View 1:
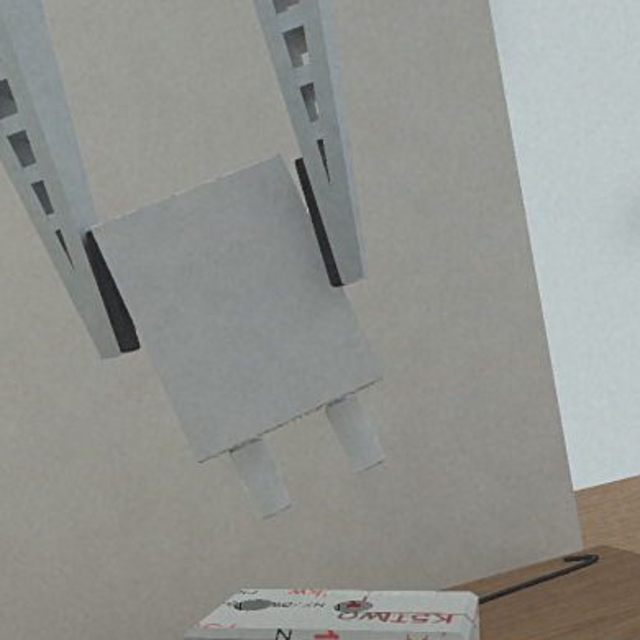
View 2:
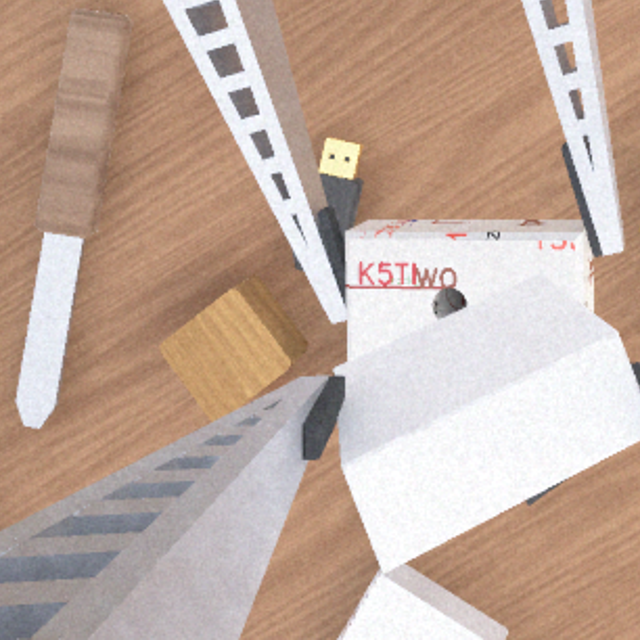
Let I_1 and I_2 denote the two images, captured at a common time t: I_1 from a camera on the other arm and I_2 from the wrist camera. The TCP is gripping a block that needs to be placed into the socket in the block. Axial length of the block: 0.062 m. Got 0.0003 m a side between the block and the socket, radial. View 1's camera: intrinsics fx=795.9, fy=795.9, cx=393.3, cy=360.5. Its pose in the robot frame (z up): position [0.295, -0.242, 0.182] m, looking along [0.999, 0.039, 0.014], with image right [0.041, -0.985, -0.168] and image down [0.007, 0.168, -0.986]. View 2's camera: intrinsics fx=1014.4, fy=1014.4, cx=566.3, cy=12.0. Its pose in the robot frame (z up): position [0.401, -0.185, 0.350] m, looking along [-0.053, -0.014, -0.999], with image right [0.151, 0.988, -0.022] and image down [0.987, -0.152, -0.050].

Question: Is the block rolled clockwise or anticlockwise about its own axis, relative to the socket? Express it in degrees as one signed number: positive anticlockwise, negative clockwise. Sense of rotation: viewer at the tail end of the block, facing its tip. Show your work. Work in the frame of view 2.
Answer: Across its tip, its midline runs from (375, 369) to (510, 307)
Matched to the socket, that would run from (370, 344) to (515, 331)
So it's rolled about 20° anticlockwise
=> +20

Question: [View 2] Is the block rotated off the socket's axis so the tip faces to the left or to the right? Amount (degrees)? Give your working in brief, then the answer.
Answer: Tip at (443, 337)
50 mm back along its center line: (489, 420)
If it were straight, that would be at (342, 445)
The difference has a component of 138.3 px to the right
At about 7.19 px/mm, that's 138.3 / 7.19 = 19.2 mm
Its tail end leans asin(19.2 / 50) = 23° that way, so its tip points to the left
=> left, 23 degrees

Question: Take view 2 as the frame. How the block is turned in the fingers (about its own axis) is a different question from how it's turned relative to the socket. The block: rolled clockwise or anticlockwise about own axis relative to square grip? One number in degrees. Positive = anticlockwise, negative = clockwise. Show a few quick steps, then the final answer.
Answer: Across its tip, its midline runs from (375, 369) to (510, 307)
Square in the fingers, that would run from (370, 343) to (515, 332)
So it's rolled about 21° anticlockwise
=> +21

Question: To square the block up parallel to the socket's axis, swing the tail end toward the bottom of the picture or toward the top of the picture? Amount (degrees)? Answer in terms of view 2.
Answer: down, 3 degrees
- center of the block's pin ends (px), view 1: (324, 490)
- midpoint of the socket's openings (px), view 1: (302, 605)
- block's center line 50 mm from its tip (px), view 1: (215, 254)
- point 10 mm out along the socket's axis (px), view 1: (301, 553)
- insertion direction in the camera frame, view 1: [0.04, 1.00, -0.01]
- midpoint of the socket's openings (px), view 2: (497, 306)
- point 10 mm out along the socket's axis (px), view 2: (485, 320)
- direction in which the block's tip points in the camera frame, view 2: [-0.24, 0.09, 0.97]
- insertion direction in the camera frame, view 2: [0.15, 0.03, 0.99]
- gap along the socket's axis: 22.1 mm
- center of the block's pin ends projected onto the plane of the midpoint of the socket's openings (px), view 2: (473, 306)
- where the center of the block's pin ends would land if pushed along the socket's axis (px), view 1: (328, 605)
